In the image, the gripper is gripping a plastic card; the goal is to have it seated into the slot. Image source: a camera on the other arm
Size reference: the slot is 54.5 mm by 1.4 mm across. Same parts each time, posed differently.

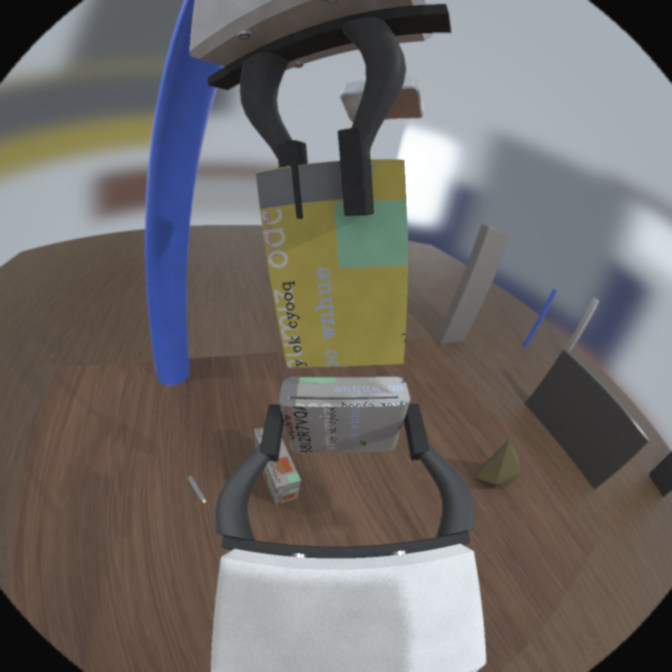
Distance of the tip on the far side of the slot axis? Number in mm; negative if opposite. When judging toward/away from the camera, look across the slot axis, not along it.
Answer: 3
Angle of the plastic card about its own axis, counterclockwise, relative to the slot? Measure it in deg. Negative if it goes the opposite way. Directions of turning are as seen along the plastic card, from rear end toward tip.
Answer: -3
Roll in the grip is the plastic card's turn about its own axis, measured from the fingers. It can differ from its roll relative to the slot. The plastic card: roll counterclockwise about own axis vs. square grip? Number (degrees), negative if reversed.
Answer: 21
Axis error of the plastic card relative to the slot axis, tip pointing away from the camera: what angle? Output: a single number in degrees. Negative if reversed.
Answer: -6

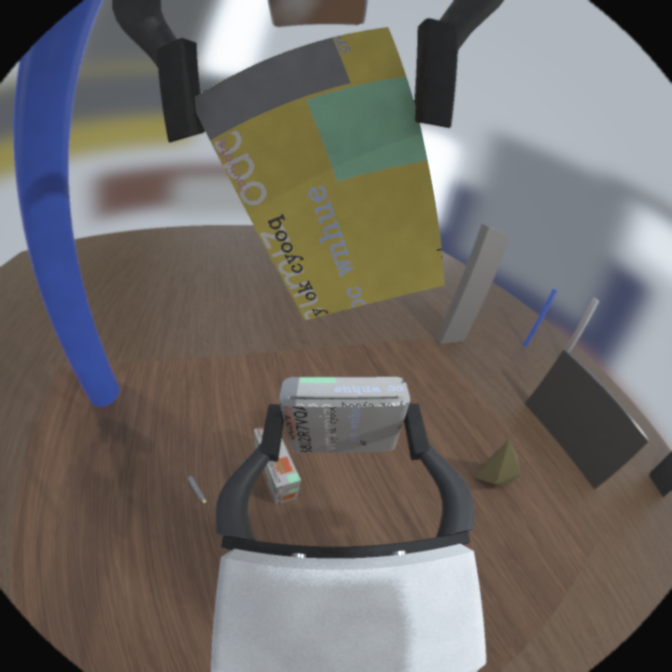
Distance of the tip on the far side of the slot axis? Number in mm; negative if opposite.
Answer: -1
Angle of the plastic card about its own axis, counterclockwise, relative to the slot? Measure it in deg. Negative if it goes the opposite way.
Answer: -1
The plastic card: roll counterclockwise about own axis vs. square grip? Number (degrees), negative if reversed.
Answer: 2
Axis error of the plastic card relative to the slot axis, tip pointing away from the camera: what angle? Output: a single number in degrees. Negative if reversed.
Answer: 13

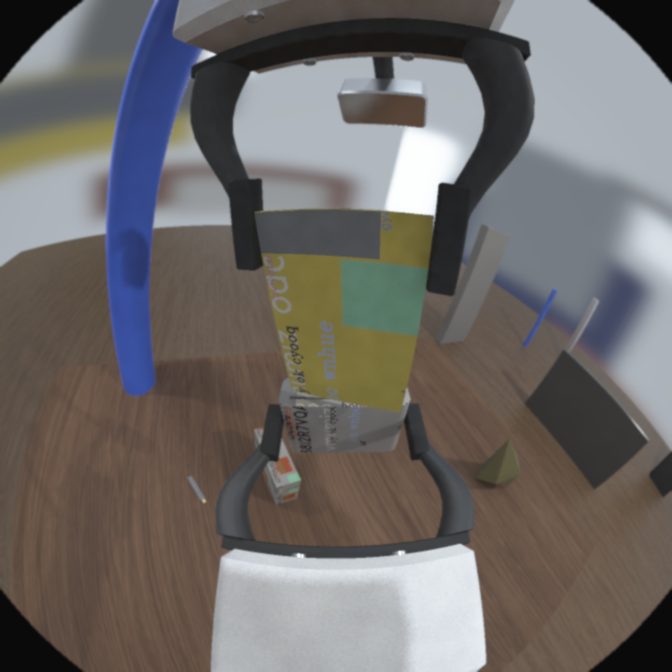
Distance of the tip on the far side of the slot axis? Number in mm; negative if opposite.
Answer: -5
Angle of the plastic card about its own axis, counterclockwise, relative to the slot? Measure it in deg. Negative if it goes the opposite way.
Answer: -17
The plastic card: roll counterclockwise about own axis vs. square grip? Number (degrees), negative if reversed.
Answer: 0
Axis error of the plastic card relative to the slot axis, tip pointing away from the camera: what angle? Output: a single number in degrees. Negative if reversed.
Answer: 4
